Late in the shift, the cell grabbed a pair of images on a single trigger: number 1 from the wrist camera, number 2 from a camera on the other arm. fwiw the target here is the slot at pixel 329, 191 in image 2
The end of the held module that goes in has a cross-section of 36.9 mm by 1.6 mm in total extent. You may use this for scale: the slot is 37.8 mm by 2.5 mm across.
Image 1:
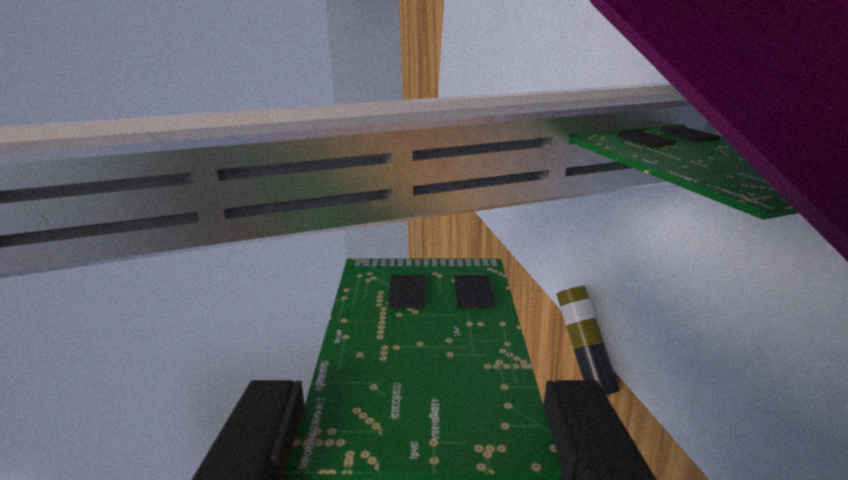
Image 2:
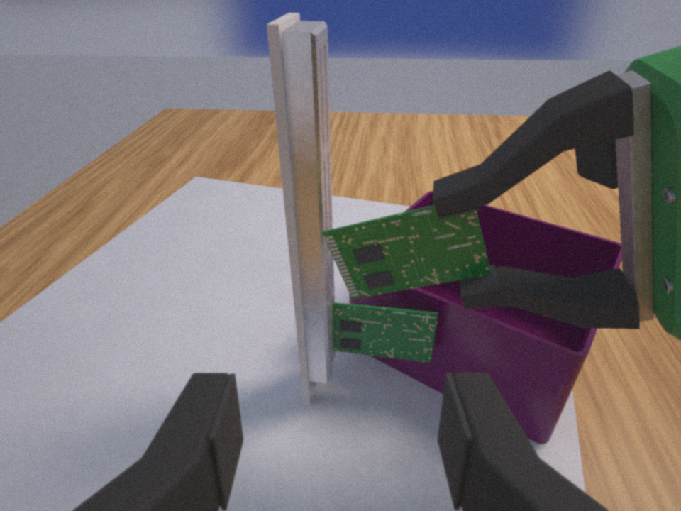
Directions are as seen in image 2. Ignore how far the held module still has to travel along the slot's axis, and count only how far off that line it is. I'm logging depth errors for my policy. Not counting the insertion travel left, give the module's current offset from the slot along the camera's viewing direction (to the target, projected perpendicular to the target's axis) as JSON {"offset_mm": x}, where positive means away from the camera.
{"offset_mm": -7.5}
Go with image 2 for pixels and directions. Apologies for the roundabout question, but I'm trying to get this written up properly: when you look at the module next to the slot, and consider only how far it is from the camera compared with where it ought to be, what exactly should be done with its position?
Move it farther from the camera
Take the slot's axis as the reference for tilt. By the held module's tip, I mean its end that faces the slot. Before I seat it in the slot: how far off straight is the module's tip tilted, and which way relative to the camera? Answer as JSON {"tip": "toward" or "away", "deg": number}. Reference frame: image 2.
{"tip": "away", "deg": 12}
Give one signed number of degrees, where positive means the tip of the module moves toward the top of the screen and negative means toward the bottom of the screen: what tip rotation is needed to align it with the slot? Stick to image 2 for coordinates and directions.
17
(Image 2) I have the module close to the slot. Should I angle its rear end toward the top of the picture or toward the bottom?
Bottom
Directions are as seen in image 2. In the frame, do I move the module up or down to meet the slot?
up
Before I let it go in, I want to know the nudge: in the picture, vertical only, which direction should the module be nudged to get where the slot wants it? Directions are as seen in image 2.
Up
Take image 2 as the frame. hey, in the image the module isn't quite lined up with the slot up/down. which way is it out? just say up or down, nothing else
down
